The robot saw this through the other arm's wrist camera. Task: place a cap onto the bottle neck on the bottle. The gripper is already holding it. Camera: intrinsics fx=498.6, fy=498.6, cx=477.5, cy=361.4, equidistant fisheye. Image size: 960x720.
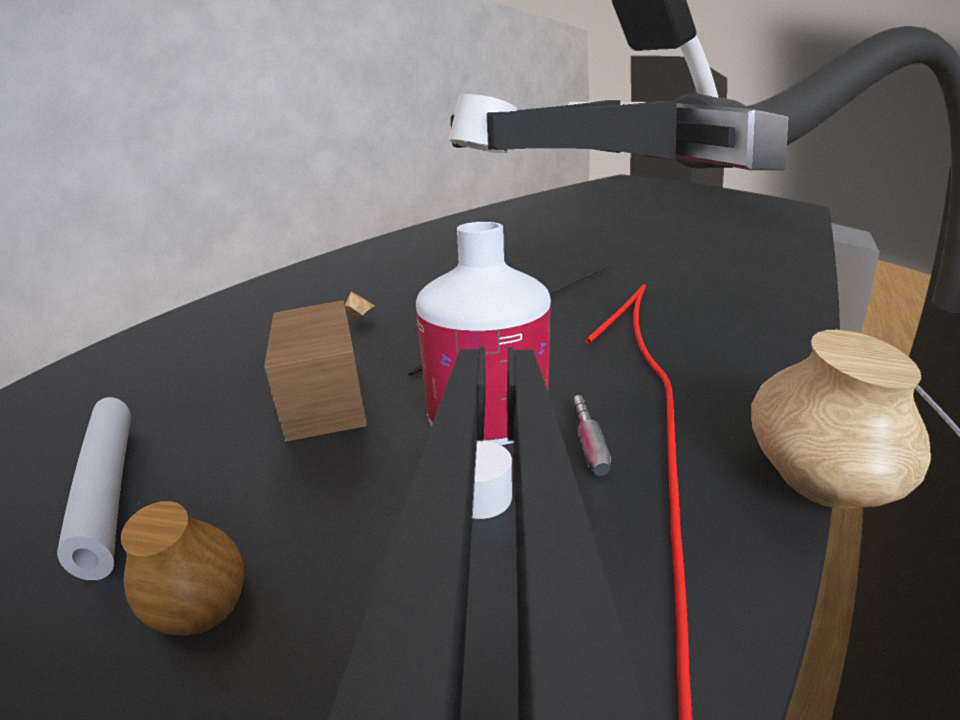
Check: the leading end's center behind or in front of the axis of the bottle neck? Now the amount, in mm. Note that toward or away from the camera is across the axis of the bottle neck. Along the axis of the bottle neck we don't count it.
Can't tell exactly from this view: probably between 4.0 mm in front and 6.0 mm behind. A closer look or another angle would help.

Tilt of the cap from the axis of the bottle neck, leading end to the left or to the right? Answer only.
left

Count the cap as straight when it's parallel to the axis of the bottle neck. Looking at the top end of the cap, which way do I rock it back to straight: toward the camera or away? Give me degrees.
Toward the camera, 10°

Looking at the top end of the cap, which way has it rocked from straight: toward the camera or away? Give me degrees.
Away from the camera, 10°
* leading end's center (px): (477, 146)
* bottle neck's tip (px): (479, 226)
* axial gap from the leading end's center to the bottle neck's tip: 39.3 mm
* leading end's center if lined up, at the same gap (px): (476, 146)
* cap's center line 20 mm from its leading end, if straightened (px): (475, 105)
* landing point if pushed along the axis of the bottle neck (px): (481, 226)
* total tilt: 18 degrees
